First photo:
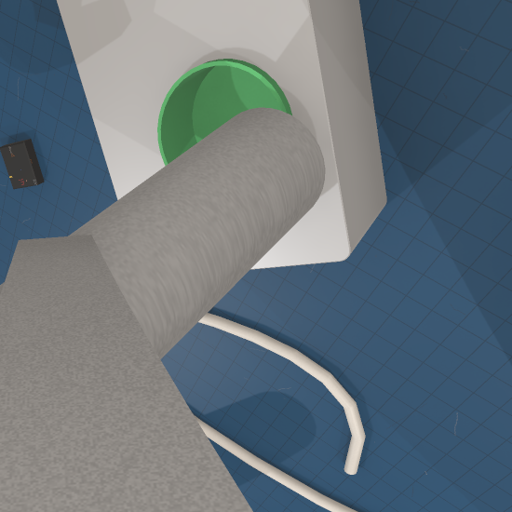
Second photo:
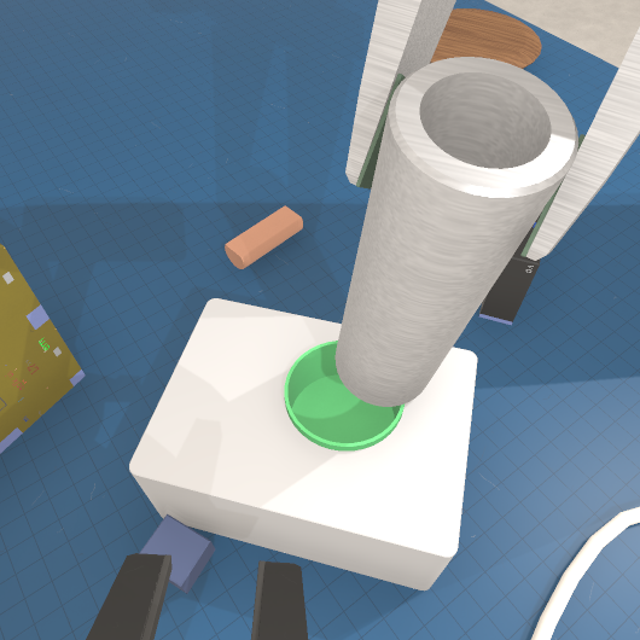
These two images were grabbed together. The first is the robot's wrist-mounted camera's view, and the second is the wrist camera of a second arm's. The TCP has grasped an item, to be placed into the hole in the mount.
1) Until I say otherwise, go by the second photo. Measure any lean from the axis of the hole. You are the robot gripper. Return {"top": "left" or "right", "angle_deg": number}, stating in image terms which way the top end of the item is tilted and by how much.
{"top": "right", "angle_deg": 5}
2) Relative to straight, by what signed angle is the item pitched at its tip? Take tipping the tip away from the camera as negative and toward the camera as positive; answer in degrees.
-9°
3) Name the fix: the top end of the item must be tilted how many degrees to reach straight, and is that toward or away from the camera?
9 degrees away from the camera
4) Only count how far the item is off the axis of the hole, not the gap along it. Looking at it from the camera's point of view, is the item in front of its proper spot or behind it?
behind
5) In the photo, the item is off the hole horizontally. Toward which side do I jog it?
The left side
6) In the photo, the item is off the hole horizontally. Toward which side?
The right side
